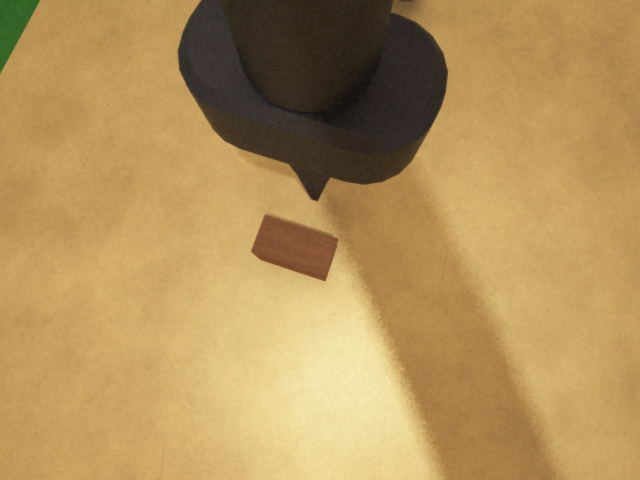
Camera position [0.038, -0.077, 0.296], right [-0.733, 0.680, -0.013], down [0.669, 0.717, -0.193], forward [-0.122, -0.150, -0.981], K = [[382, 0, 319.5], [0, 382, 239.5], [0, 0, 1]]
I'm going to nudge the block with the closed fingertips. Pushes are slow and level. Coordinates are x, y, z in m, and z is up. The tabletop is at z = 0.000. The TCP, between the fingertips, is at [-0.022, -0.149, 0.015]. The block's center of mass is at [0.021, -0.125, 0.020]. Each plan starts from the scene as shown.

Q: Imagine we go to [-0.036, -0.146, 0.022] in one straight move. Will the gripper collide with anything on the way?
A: No

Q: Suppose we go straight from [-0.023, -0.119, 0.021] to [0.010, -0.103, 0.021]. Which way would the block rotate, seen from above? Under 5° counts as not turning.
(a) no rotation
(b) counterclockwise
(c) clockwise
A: c

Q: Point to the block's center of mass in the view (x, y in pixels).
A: [296, 249]

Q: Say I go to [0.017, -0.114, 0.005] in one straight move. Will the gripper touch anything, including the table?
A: Yes

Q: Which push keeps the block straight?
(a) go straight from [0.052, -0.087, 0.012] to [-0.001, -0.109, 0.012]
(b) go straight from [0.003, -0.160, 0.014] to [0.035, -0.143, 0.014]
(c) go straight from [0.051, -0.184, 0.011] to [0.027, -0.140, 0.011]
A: (c)

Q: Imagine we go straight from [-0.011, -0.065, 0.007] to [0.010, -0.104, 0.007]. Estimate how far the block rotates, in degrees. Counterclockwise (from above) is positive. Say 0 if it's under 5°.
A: 0

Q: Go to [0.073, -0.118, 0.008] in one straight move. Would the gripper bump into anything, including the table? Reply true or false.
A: true

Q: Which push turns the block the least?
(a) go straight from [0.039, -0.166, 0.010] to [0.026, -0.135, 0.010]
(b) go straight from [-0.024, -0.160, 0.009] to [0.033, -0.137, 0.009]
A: (a)

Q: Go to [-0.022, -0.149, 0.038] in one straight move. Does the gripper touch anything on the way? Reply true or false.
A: false

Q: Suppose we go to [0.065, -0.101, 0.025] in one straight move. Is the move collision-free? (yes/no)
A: no

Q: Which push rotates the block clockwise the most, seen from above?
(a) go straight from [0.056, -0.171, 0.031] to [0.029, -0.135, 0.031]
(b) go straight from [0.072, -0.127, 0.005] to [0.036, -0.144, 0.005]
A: (b)
